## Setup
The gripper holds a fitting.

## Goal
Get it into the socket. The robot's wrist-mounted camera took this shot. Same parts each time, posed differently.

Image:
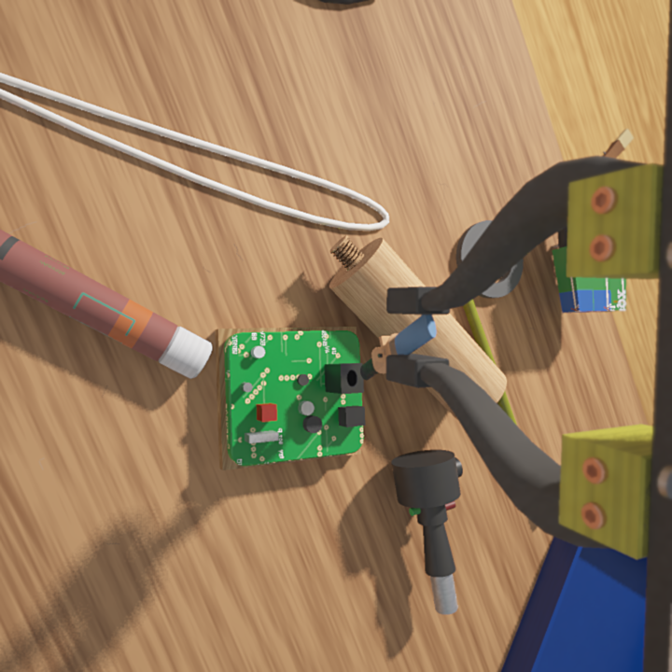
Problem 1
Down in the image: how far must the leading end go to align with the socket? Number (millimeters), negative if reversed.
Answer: 2
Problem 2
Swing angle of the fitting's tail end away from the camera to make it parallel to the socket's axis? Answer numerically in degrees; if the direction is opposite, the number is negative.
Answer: 4
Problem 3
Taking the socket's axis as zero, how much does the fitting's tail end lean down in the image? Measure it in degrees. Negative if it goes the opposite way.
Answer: -17
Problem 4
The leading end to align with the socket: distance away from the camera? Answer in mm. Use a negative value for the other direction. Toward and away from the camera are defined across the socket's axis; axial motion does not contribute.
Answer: -2
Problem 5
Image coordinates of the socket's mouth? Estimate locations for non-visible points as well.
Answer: (352, 378)

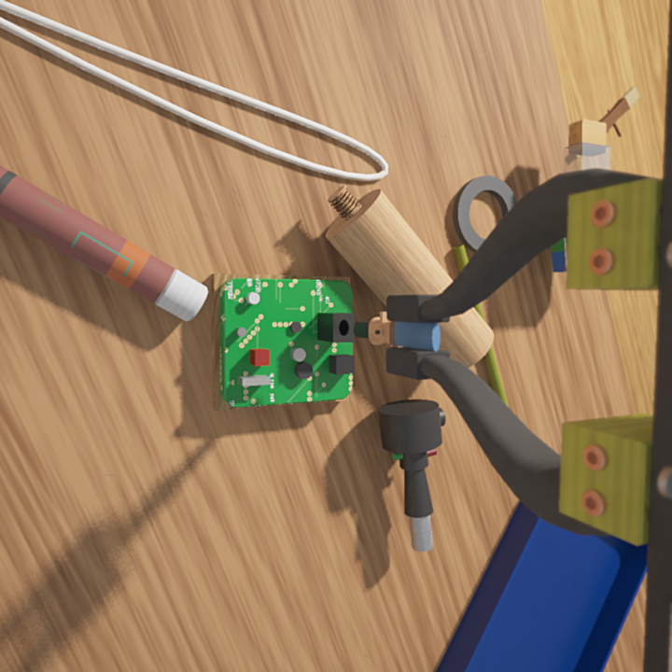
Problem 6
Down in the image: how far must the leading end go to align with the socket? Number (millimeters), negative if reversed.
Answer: 0
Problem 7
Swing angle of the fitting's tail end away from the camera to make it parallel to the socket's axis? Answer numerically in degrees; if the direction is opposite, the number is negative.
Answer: 0
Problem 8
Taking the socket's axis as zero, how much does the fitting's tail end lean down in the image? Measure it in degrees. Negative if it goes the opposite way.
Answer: 0
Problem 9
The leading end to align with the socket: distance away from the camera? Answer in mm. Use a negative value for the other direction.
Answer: 0
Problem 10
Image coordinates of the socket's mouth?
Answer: (344, 327)

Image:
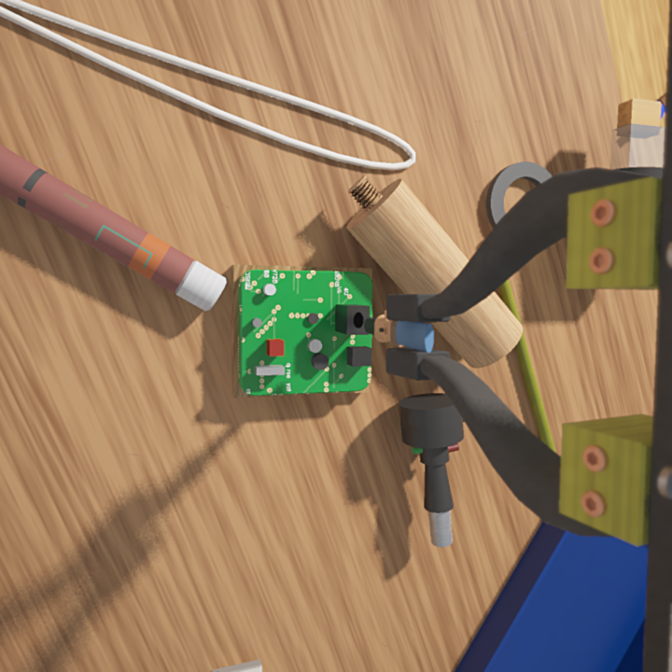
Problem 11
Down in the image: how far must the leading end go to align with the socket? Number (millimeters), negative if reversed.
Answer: -1
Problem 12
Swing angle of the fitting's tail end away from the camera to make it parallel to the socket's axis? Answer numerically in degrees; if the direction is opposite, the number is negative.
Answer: 0
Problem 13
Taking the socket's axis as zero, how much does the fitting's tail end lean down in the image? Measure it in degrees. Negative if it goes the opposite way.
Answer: 0
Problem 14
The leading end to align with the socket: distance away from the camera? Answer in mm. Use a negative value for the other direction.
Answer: -1
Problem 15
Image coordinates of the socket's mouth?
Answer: (358, 320)

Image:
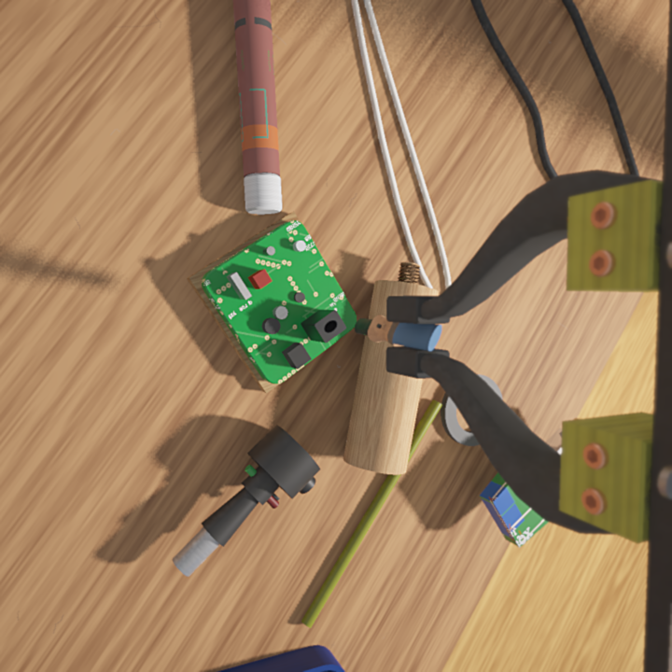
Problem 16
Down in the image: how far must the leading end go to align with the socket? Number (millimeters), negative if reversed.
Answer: 1
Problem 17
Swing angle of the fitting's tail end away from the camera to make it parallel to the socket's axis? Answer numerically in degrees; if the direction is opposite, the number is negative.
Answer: 1
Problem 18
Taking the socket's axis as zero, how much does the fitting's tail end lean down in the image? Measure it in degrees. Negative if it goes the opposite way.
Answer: 2
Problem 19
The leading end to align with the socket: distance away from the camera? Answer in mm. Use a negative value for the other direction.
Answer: -1
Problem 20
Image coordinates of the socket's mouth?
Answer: (330, 326)

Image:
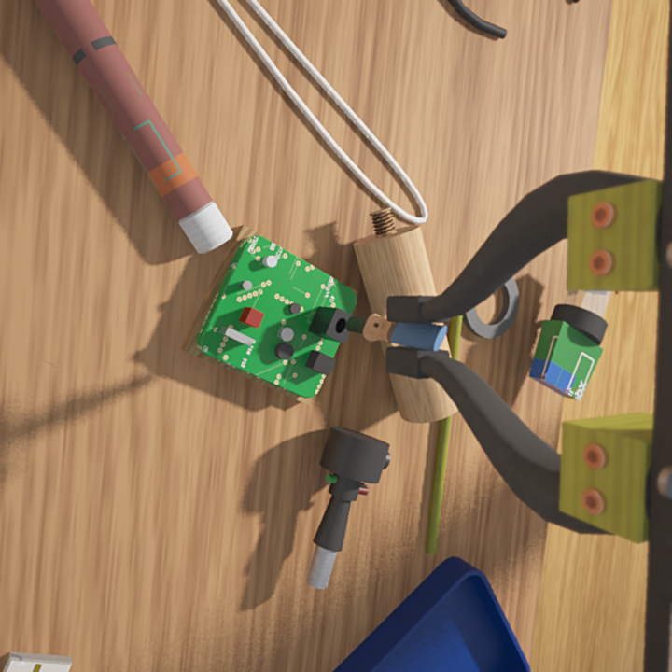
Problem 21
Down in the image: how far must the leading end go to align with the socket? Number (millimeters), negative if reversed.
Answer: 1
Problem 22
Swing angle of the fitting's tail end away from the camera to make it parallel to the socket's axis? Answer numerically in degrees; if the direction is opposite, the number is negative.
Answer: -1
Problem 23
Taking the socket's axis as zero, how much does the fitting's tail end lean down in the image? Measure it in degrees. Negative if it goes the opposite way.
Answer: 1
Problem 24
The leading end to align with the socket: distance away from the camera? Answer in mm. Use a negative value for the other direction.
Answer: 3
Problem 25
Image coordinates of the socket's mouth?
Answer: (340, 325)

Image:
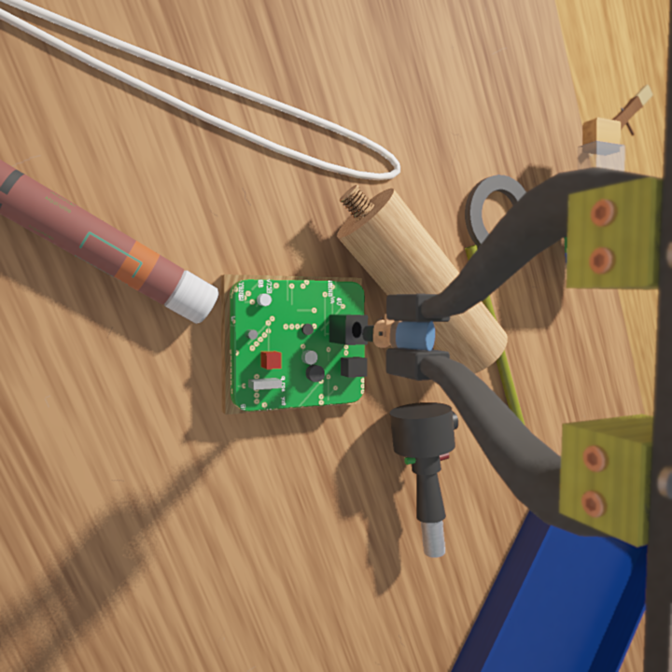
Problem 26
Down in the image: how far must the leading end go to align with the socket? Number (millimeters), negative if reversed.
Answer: -1
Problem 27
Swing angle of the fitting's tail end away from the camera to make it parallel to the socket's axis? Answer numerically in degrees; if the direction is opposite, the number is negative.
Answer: 7
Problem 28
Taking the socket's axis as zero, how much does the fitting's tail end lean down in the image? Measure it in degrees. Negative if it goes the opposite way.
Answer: -1
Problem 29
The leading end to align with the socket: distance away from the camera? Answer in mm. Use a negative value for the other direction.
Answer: -1
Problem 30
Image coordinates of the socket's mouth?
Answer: (357, 330)

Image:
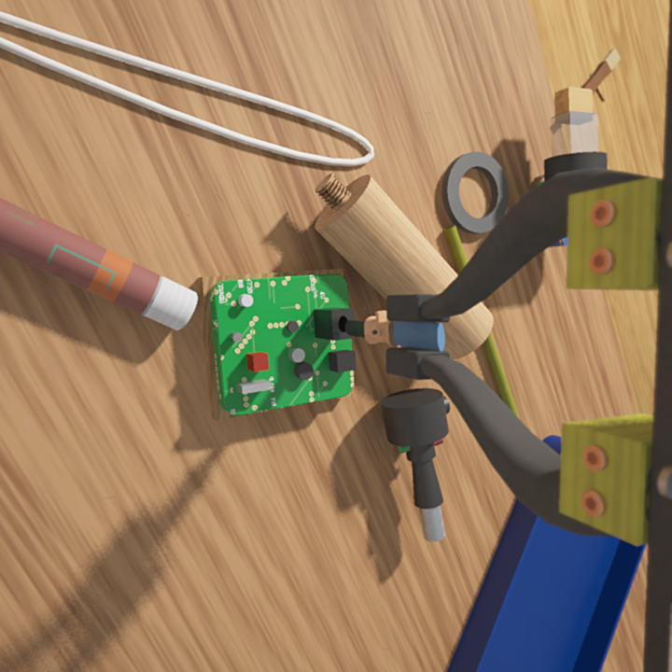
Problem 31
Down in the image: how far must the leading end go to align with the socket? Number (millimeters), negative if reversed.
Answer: -1
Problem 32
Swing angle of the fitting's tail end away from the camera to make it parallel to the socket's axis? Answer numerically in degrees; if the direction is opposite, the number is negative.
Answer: -3
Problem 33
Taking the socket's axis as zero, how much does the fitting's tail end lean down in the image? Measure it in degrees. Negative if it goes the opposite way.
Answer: 0
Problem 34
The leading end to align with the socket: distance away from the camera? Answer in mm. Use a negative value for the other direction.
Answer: -1
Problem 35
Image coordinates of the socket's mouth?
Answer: (343, 324)
